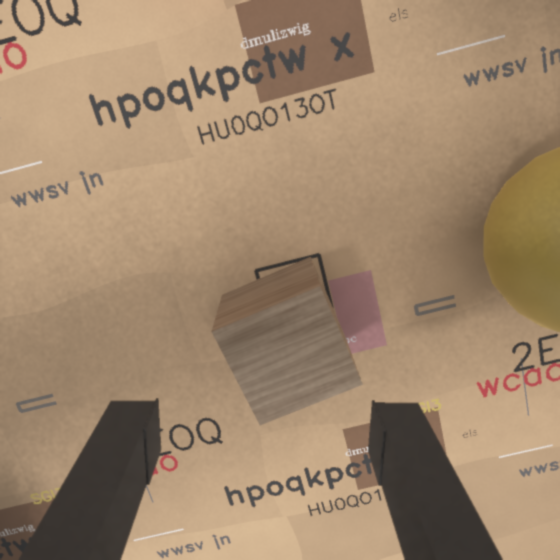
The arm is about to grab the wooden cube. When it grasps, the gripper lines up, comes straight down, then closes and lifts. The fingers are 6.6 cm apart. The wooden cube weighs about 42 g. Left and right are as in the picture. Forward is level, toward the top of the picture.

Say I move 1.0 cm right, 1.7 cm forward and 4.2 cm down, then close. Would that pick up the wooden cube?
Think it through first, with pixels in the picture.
Open fingertips: [205, 324] and [376, 326]
Their height above the table: 2.5 cm
Way in: clear.
The fingers overlap it by 1.7 cm from their tips.
Width at the pads: 5.0 cm
Once gripped, the pads press on it about 10° from head-on.
Weight: about 42 g
Center of mass: [286, 336], 0.7 cm horizontally from the middle of where it's gripped
The pads can hold that.
Answer: Yes.
